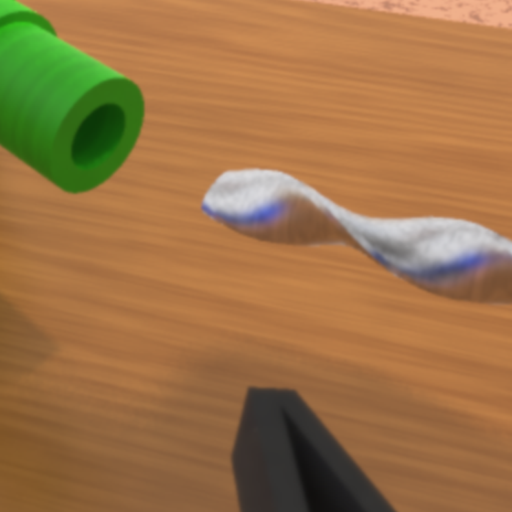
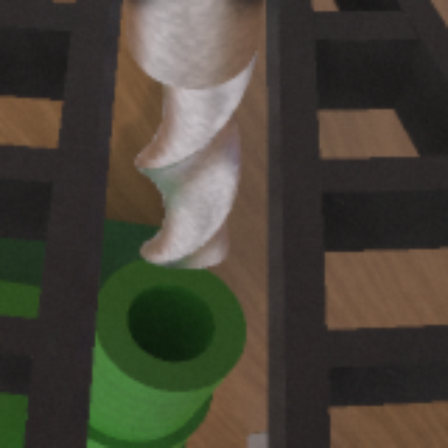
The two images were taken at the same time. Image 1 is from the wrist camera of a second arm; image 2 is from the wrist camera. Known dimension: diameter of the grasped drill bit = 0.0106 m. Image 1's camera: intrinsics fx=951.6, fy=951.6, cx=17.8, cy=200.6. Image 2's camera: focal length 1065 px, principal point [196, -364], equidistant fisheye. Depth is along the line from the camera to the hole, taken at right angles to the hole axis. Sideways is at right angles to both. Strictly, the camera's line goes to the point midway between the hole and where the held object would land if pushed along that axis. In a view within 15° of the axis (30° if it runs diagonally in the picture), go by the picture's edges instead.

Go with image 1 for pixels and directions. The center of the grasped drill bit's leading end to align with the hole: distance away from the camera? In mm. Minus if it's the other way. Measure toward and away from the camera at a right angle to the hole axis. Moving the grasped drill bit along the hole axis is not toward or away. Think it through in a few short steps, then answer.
Image 1: leading end at [217, 191], hole at [98, 136]
Image 2: leading end at [184, 251], hole at [171, 322]
Let g be the gap along the axis, d the offset away from image 1's camera, and s the offset downward in image 1
s ≈ -2.8 mm
In image 1 it looks 19.8 mm out along the axis: 0.81 g + 0.58 d + 0.01 s = 19.8
In image 2 it looks -3.3 mm across the axis (right is positive): -0.97 d + 0.26 s = -3.3
Solving: g = 22.6 mm, d = 2.7 mm
=> -2.7
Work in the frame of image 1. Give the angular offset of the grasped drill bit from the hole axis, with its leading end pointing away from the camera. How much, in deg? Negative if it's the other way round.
-5
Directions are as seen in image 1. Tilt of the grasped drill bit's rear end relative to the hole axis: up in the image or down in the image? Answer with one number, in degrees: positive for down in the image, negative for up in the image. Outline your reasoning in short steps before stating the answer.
Leading end at [217, 191]
30 mm back along its center line: [418, 248]
If it were straight, that would be at [388, 298]
The difference has a component of 58.9 px up in the image
At about 7.51 px/mm, that's 58.9 / 7.51 = 7.8 mm
Its rear end leans asin(7.8 / 30) = 15° that way, so its leading end points down in the image
=> -15
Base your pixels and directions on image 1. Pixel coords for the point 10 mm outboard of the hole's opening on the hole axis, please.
[141, 164]
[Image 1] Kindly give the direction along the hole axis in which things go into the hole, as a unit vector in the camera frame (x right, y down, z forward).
[-0.63, -0.48, 0.60]
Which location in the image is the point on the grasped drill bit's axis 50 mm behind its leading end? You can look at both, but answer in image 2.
[192, 45]
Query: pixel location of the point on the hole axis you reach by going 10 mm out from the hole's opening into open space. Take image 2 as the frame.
[190, 294]
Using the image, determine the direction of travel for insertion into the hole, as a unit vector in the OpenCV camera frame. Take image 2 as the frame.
[-0.26, 0.84, 0.47]
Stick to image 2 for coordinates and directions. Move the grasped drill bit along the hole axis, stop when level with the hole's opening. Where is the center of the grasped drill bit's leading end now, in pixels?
[143, 321]
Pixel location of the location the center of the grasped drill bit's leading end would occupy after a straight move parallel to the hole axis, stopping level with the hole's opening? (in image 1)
[115, 127]
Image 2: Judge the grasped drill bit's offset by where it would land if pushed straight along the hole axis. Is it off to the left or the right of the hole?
left
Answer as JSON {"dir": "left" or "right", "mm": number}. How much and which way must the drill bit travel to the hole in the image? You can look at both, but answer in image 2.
{"dir": "right", "mm": 3.4}
